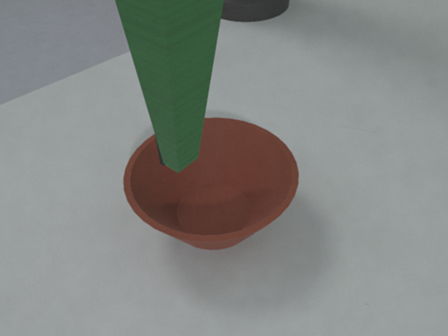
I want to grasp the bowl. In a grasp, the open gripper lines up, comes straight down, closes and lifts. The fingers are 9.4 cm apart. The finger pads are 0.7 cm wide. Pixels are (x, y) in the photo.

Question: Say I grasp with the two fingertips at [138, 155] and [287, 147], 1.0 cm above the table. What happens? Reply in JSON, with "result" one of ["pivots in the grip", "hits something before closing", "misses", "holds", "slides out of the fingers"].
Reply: {"result": "slides out of the fingers"}
